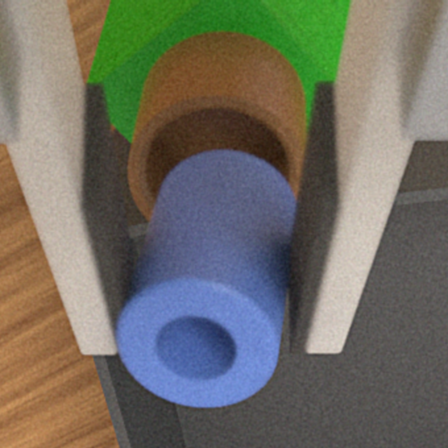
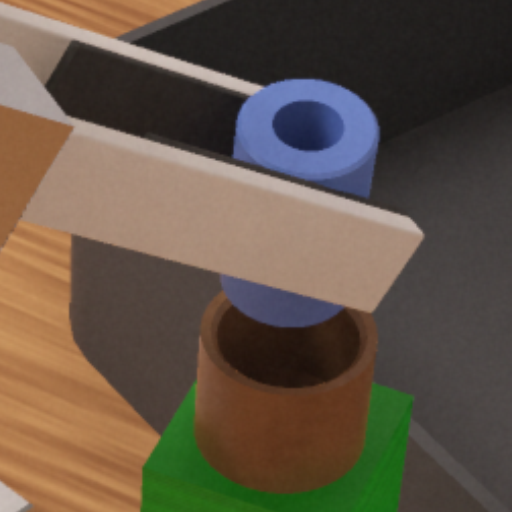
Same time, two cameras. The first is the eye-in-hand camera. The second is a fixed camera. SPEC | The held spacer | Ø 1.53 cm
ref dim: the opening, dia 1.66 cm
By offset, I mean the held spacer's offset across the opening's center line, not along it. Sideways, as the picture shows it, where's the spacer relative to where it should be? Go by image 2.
Too far left
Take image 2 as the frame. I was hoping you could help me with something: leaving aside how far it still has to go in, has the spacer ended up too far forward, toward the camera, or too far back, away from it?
back
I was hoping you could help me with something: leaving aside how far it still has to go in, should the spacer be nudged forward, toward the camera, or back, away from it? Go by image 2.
forward
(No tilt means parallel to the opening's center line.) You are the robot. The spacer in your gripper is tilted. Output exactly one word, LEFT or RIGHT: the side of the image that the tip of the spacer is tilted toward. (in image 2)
LEFT
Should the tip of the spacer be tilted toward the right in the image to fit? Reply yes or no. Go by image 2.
yes
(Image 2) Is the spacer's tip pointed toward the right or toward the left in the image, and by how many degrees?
Toward the left, 2°
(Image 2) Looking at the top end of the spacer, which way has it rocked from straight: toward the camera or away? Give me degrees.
Toward the camera, 4°
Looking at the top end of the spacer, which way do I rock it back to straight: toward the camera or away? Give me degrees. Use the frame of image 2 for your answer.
Away from the camera, 4°
